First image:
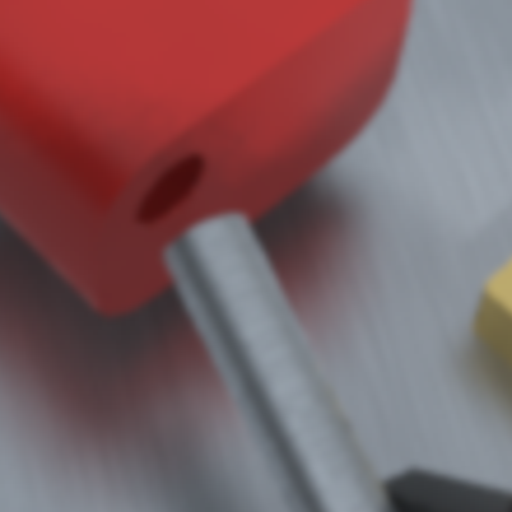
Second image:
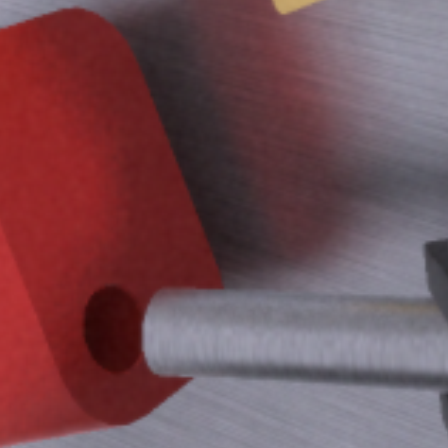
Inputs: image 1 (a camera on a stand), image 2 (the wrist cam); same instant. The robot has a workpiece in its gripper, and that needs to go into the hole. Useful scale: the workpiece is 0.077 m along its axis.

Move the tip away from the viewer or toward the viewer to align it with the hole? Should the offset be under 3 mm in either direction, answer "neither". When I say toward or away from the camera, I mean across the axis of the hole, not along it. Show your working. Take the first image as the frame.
The first image: tip at (203, 239), hole at (172, 191)
The second image: tip at (163, 330), hole at (116, 328)
Let g be the gap along the axis, d the offset away from the first image's camera, and s the offset downward in the first image
s ≈ 1.7 mm
In the first image it looks 7.2 mm out along the axis: 0.93 g + 0.37 d = 7.2
In the second image it looks 1.7 mm across the axis (down is positive): -0.65 d + 0.76 s = 1.7
Solving: g = 8.0 mm, d = -0.6 mm
Answer: neither

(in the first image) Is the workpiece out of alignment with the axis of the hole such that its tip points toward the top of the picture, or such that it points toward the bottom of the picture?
up

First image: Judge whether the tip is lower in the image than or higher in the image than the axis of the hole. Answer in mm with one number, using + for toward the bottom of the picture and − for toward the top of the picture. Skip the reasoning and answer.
1.7
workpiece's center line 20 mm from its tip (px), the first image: (272, 373)
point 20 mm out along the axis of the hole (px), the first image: (278, 291)
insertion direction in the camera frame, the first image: [-0.68, -0.65, 0.33]
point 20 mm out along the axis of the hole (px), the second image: (224, 303)
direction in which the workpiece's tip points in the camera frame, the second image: [-0.93, 0.04, 0.36]
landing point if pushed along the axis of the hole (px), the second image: (121, 340)
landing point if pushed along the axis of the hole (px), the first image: (161, 199)
